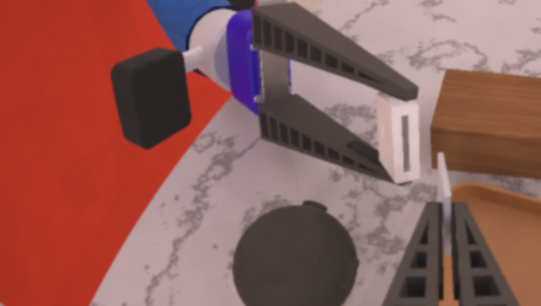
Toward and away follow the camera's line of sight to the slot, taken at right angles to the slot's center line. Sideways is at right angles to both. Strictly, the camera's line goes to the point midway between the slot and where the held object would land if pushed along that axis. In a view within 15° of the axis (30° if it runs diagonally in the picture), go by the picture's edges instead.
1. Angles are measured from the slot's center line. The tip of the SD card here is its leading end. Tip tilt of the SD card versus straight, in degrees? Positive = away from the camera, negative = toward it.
+12°
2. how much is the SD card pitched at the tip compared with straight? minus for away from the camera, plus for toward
-12°
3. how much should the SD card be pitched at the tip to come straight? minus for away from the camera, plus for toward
+12°
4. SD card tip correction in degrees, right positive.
-16
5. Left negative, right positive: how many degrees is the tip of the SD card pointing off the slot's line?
16°
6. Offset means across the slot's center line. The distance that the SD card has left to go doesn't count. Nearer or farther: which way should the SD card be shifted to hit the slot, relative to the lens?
Nearer
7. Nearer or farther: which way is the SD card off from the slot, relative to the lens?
Farther
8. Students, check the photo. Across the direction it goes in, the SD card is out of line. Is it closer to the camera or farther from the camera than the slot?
Farther
